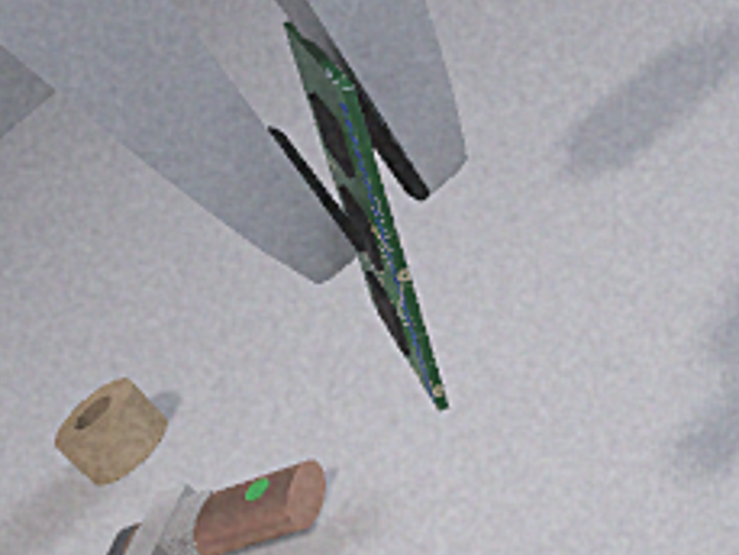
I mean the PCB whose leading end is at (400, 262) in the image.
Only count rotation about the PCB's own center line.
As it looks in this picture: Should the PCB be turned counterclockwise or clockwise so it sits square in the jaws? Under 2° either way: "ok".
Counterclockwise
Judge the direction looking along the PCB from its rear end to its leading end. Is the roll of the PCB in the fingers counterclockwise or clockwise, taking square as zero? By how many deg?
Counterclockwise, 18°
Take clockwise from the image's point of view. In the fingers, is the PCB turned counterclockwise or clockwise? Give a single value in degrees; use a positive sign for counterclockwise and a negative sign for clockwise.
-18
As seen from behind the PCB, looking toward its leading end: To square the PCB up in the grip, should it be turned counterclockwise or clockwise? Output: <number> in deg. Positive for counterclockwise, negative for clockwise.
-18
